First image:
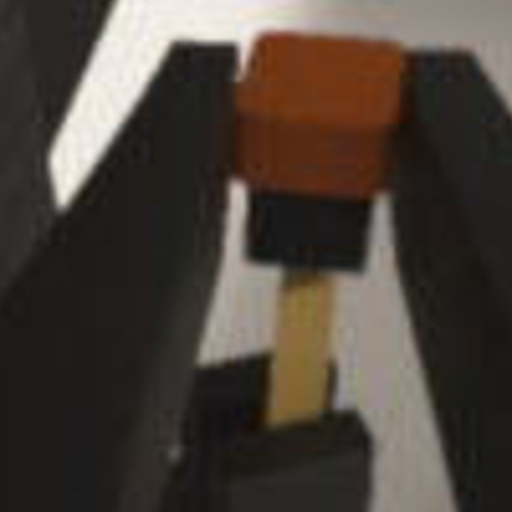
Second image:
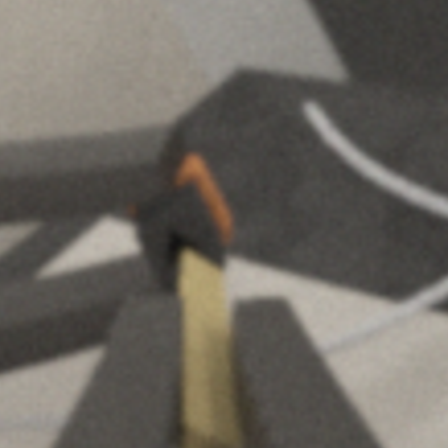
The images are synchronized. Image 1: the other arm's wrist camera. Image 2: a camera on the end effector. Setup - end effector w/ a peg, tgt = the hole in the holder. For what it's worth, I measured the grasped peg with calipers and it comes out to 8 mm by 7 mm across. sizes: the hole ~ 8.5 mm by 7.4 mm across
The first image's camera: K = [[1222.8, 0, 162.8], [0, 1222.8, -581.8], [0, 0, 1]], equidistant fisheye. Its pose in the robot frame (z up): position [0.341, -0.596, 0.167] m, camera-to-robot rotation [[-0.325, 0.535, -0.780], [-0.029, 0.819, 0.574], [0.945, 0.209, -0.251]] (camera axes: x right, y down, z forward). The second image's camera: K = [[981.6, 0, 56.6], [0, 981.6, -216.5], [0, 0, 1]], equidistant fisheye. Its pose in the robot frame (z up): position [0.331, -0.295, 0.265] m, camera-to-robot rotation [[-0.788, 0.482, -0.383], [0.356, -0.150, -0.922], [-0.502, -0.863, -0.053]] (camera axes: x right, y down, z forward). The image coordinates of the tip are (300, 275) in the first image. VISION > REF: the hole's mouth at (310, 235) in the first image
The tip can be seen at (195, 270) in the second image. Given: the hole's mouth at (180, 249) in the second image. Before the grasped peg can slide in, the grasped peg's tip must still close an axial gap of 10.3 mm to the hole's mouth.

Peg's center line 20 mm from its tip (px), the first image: (292, 368)
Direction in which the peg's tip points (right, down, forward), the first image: [-0.01, -0.99, -0.12]
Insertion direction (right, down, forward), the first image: [-0.01, -0.99, -0.13]
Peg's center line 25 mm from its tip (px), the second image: (198, 336)
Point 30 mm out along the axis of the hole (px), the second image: (181, 321)
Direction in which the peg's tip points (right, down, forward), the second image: [0.12, 0.08, 0.99]
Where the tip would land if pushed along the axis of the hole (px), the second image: (194, 248)
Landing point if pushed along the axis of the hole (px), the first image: (304, 221)
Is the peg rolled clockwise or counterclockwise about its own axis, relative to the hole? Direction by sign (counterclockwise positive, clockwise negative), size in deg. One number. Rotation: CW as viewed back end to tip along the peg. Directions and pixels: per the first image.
0
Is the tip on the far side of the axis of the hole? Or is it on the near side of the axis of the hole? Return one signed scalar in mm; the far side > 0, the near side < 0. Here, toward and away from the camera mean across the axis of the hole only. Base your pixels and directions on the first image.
2
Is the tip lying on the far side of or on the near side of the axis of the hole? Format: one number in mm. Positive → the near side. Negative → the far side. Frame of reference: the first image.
-2
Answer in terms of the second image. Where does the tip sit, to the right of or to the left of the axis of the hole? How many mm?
Right, 3 mm
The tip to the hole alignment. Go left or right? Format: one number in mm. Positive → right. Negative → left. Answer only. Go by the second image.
-3
